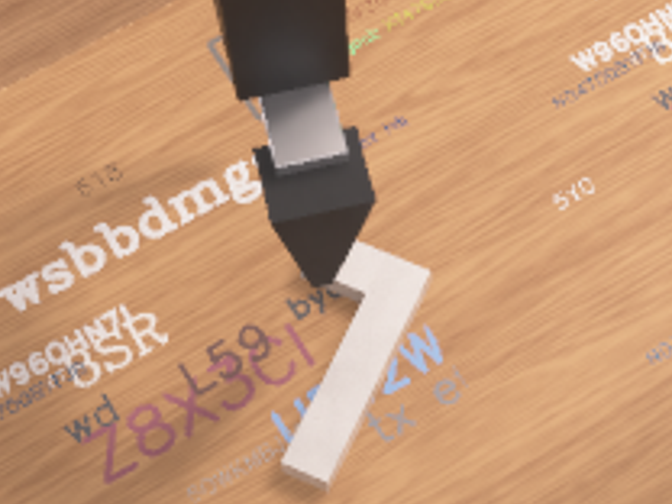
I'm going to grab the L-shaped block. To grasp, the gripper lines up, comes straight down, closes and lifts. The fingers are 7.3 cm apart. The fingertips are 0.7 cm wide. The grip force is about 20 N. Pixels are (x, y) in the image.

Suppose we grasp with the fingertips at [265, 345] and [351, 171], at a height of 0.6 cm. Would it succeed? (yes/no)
yes
